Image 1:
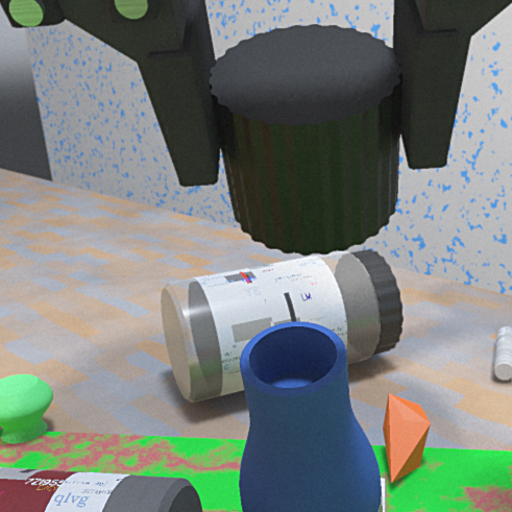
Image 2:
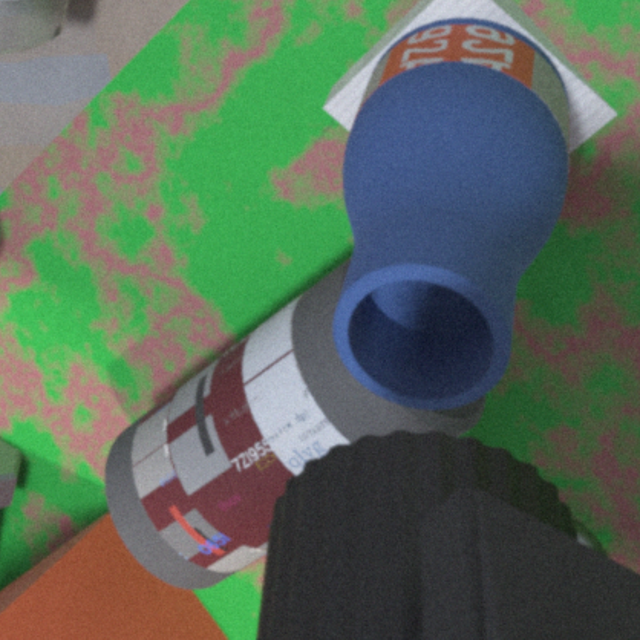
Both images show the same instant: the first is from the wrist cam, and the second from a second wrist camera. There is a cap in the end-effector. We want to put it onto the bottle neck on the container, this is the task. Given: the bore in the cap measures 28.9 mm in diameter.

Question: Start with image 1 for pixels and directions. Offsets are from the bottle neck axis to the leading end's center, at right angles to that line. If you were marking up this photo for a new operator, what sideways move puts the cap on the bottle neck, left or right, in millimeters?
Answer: Left, 9.0 mm
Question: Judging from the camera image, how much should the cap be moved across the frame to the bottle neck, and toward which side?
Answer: 9.0 mm toward the left
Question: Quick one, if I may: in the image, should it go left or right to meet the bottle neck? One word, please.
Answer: left
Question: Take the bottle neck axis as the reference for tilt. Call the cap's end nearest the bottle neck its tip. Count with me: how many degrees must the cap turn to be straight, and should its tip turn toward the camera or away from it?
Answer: 9 degrees, toward the camera.
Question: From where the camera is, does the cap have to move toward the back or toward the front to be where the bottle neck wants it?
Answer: back
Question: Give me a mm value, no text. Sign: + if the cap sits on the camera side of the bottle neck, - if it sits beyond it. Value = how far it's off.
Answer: 0.9
